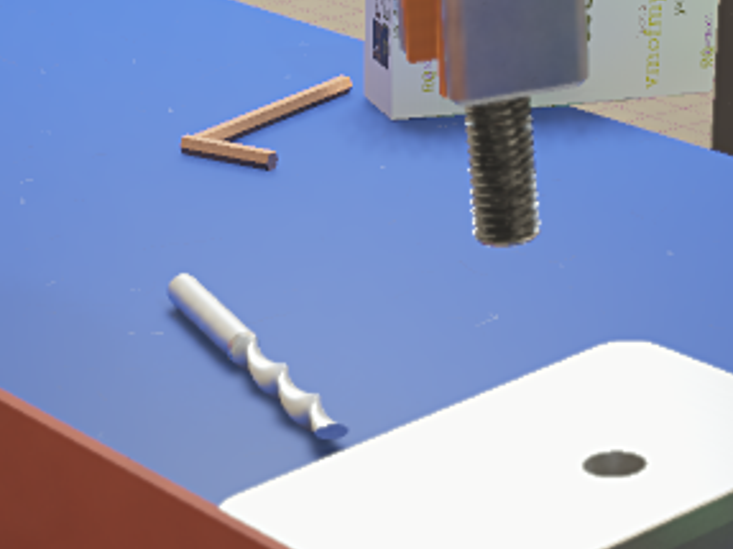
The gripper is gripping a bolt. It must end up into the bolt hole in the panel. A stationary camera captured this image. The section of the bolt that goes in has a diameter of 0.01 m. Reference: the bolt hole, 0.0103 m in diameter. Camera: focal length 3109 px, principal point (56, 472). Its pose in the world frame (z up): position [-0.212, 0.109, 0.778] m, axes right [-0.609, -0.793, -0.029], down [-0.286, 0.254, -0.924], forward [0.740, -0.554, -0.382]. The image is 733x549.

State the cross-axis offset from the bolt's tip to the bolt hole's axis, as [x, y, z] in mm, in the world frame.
[-7.6, -12.7, 1.3]
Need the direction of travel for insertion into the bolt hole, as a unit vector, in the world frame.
[-0.01, -0.10, -1.00]
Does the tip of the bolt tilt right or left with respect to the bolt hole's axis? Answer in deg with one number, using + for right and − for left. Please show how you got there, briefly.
Tip at (507, 235)
20 mm back along its center line: (497, 108)
If it were straight, that would be at (500, 108)
The difference has a component of 2.8 px left
At about 6.94 px/mm, that's 2.8 / 6.94 = 0.4 mm
Its back end leans asin(0.4 / 20) = 1° that way, so its tip points right
So: 1
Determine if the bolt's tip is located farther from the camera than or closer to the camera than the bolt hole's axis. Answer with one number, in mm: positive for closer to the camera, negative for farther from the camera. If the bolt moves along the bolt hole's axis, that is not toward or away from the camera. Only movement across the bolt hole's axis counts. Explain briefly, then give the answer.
Tip at (507, 235), bolt hole at (614, 464)
Gap along the axis ≈ 40.3 mm
Pushed straight in, it lands at (520, 479)
Its miss has a component of 10.5 px closer to the camera
Scale that way ≈ 2.87 px/mm
Offset = 10.5 / 2.87 = 3.7 mm
So: 3.7
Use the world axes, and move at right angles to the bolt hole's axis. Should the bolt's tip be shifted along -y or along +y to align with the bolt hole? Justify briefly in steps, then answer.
Move right ≈ 14.4 mm, along [-0.71, -0.70, 0.07]
Move farther from the camera ≈ 3.7 mm, along [0.71, -0.70, 0.07]
y: 14.4 × -0.7 + 3.7 × -0.7 = -12.7 mm
So: -y
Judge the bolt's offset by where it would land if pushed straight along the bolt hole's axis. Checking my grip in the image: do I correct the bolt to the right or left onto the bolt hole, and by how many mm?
Right, 14.4 mm
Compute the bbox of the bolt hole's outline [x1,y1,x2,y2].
[580, 449, 648, 479]
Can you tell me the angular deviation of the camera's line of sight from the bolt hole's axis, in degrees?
64
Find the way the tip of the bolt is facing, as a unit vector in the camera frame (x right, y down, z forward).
[0.13, 0.89, 0.43]
